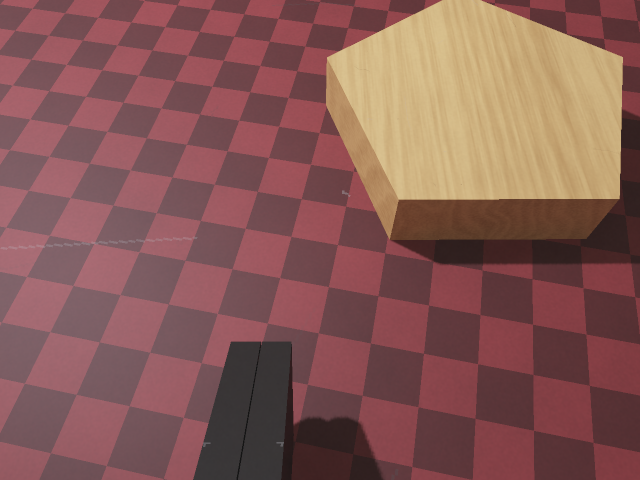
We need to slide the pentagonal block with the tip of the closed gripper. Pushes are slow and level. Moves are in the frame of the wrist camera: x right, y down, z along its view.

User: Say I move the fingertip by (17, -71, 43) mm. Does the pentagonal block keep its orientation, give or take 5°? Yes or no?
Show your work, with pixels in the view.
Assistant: The push goes from (264, 385) to (343, 84).
In the view, it goes mostly up.
The center of mass is at (474, 115). Projected to the push's height, it's at (477, 106).
The push's line passes left of the center of mass.
Pushing up, left of the center of mass, turns it clockwise.
Answer: No

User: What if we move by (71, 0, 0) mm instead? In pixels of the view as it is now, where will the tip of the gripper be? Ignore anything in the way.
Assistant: (633, 385)
